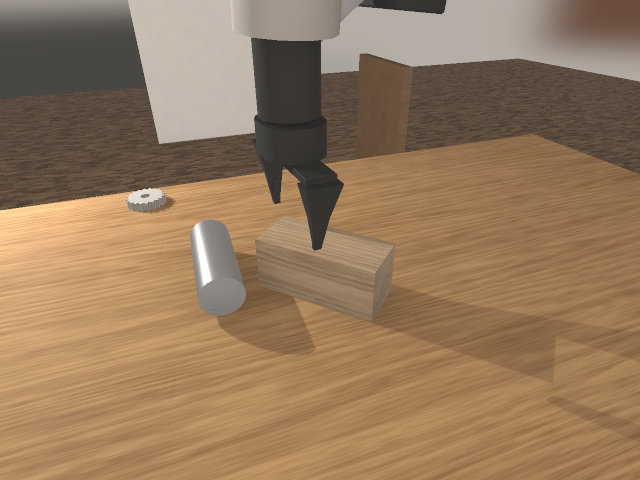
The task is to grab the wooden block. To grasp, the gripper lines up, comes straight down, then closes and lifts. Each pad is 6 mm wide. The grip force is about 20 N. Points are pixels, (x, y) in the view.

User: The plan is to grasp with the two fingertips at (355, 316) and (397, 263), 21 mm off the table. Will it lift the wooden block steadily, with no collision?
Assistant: Yes.
